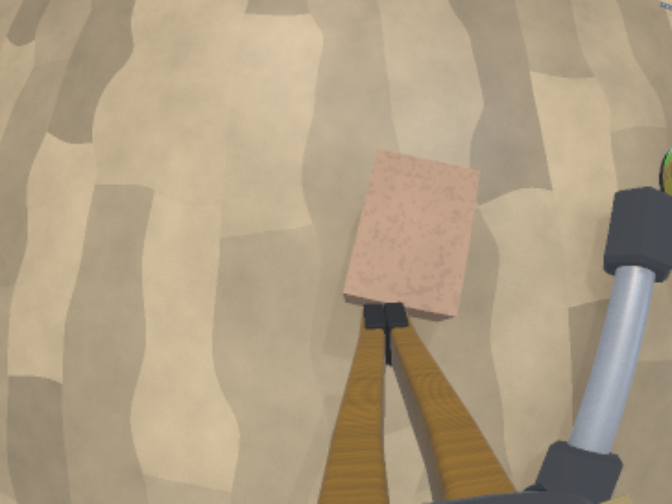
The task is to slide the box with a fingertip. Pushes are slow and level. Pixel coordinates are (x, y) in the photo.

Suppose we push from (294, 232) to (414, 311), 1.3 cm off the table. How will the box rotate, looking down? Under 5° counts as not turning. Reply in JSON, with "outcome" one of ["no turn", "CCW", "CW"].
{"outcome": "CCW"}
